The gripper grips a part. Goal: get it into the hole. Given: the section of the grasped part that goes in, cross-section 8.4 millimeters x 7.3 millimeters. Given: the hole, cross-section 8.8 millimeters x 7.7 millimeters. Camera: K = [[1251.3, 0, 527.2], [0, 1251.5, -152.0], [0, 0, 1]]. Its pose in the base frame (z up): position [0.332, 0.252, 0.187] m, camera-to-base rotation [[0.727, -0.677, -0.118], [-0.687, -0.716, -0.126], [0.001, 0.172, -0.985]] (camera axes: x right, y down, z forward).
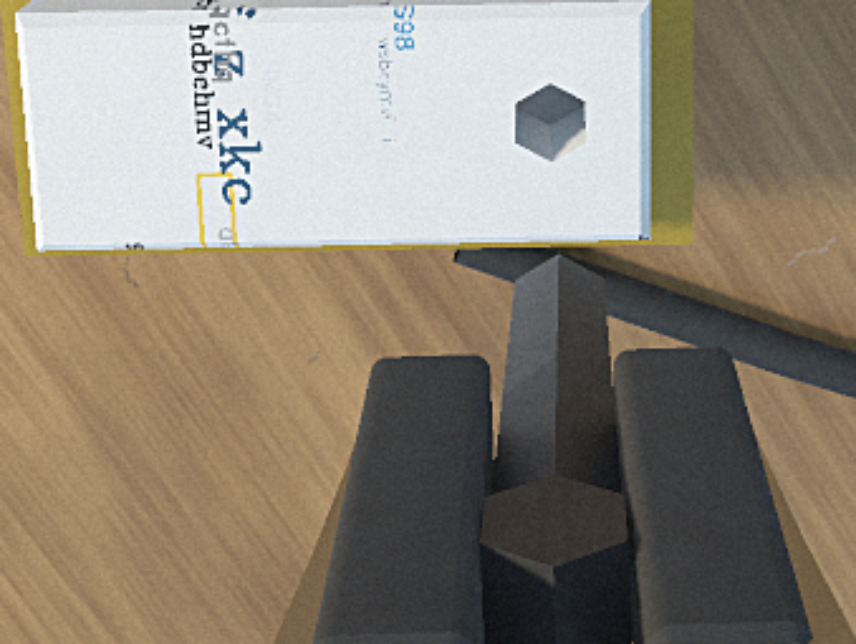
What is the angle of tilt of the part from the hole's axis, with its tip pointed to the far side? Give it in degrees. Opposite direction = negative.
+9

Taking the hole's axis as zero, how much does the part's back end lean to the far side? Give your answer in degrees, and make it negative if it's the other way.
-9

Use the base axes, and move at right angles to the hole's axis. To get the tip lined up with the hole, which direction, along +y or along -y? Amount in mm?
+y, 2 mm

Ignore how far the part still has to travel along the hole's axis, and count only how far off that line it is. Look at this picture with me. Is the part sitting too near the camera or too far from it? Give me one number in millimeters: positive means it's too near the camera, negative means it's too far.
-3 mm

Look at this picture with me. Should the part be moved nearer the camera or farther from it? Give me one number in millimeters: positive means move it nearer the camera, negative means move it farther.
+3 mm

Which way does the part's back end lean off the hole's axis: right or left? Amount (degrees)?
Left, 1°

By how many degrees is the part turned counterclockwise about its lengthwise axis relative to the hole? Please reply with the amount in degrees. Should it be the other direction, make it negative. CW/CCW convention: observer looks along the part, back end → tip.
+1

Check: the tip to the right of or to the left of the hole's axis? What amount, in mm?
0 mm

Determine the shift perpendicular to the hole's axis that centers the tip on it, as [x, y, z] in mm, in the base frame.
[2.1, 2.5, 0.0]

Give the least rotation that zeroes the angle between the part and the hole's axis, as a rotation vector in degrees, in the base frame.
[8, -5, 0]

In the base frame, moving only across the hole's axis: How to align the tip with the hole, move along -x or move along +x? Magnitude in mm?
+x, 2 mm
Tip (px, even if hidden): [560, 302]
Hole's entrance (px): [551, 122]
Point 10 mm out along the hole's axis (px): [553, 162]
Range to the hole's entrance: 13.5 cm

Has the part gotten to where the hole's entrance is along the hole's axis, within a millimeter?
No
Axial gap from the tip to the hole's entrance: 30 mm
